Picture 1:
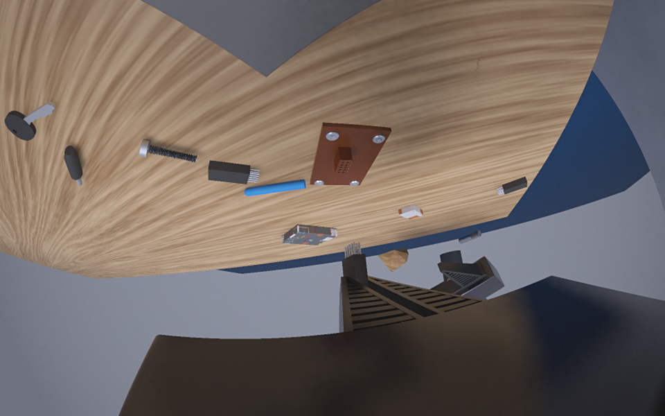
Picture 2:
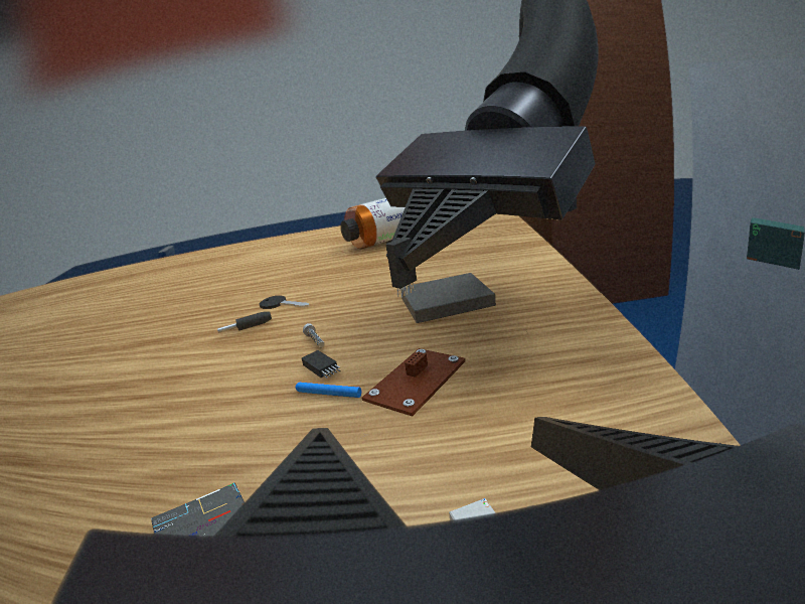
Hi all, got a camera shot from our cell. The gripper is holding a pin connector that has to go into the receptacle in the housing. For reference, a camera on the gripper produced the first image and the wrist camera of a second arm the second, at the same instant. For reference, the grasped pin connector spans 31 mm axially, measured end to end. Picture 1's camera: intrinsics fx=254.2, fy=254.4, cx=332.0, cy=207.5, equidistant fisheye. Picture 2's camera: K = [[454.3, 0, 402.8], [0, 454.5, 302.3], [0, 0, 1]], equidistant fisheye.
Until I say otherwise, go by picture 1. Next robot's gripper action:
Roll the pin connector 10° anticlockwise, as seen from its tail end. Then push it straight in.
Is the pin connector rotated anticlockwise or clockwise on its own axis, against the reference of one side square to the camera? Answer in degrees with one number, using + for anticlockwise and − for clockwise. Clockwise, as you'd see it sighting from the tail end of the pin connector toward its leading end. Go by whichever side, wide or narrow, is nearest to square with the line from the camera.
-25
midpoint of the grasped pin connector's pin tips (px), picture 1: (351, 244)
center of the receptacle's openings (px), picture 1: (343, 167)
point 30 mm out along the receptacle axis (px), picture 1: (349, 220)
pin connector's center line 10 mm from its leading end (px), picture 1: (353, 265)
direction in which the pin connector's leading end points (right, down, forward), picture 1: [-0.08, -0.93, 0.37]
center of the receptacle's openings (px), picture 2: (415, 357)
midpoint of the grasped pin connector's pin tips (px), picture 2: (406, 293)
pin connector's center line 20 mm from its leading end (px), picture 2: (401, 260)
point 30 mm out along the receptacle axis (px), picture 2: (409, 313)
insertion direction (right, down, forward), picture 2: [0.14, 0.91, 0.39]
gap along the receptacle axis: 42.3 mm
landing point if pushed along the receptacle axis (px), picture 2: (415, 357)
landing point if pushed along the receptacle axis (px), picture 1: (343, 167)
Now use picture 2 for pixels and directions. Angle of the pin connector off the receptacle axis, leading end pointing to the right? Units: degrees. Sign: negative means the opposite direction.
0
